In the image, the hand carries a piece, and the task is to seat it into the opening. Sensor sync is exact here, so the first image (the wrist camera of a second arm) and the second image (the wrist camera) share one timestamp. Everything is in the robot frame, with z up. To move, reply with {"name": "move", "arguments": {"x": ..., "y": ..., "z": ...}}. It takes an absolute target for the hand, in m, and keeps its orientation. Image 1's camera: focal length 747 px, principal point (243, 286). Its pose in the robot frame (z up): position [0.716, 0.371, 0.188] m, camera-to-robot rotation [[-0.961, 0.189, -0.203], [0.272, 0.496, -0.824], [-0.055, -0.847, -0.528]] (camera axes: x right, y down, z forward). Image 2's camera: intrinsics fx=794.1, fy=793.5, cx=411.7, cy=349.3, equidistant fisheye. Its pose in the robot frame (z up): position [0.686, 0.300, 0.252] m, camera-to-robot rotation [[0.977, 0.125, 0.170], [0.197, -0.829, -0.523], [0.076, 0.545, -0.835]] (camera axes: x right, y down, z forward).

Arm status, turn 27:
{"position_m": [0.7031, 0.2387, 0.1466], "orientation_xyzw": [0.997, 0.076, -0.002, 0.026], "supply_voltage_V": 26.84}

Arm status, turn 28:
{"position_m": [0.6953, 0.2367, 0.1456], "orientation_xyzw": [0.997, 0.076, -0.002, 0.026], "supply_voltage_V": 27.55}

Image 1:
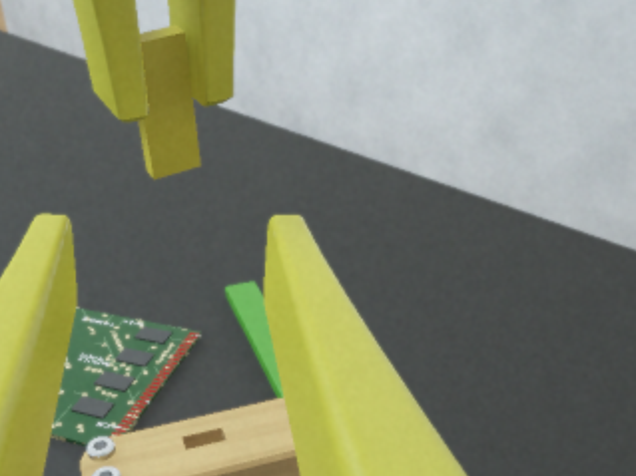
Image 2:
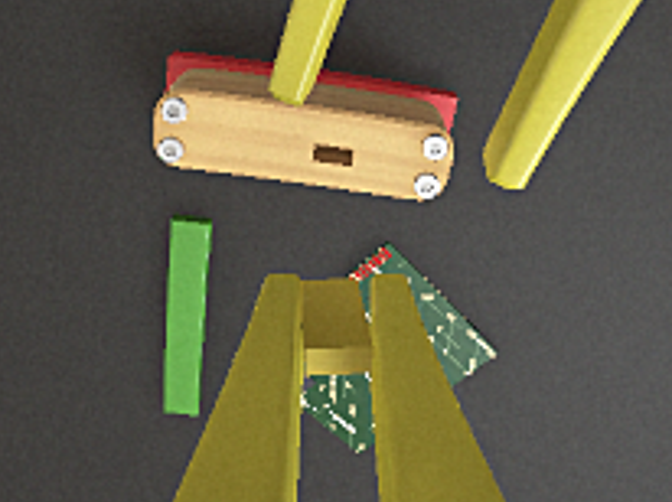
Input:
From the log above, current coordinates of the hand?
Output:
[0.6953, 0.2367, 0.1456]
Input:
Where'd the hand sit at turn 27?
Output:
[0.7031, 0.2387, 0.1466]
